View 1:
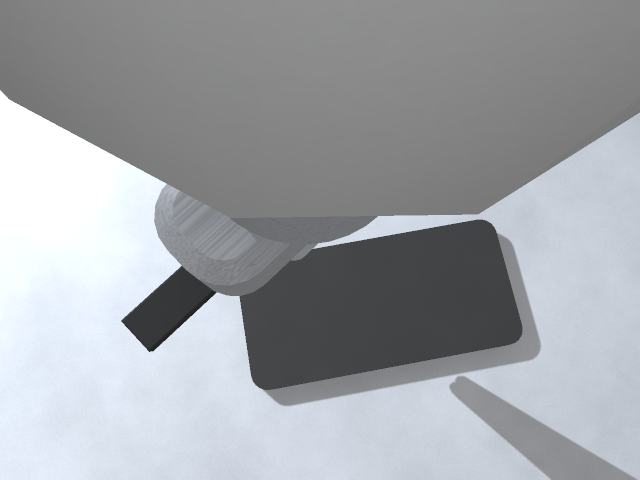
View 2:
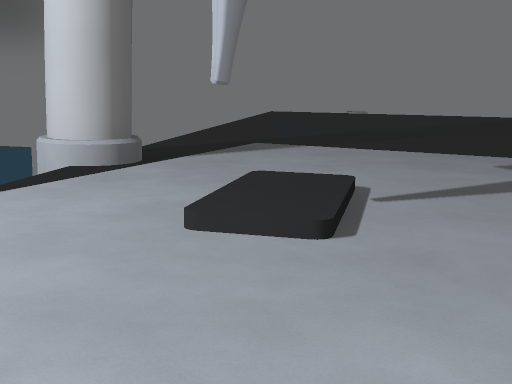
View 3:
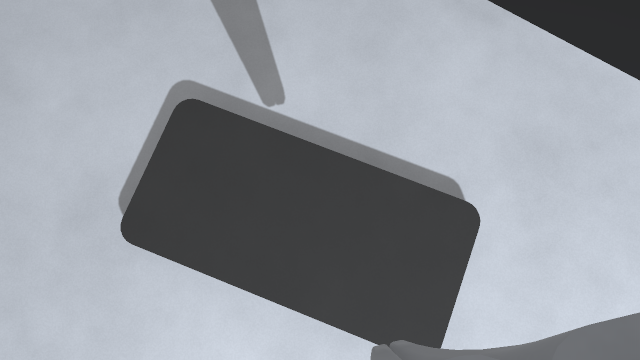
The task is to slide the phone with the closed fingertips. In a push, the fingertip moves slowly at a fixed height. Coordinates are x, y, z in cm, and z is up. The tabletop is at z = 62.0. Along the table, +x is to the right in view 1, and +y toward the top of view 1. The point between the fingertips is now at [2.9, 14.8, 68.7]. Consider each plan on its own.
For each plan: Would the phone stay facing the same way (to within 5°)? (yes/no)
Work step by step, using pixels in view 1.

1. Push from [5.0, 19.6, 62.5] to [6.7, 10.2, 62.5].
Center of mass: [376, 302]
Path: [334, 188] to [367, 351]
Looking along the push, its line passes 1.1 cm right of the center of mass.
Pushing on the right turns it counterclockwise.
Answer: no

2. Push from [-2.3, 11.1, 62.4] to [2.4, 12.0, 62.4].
Center of mass: [376, 302]
Path: [203, 334] to [288, 318]
The line of the push goes through the center of mass.
That leaves almost no lever to turn it.
Answer: yes
